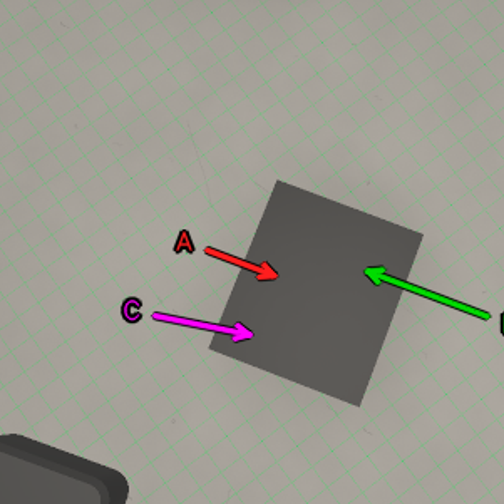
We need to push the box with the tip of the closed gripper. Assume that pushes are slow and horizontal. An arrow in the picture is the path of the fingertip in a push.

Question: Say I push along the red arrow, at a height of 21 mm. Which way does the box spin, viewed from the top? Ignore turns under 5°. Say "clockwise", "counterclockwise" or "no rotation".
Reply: no rotation
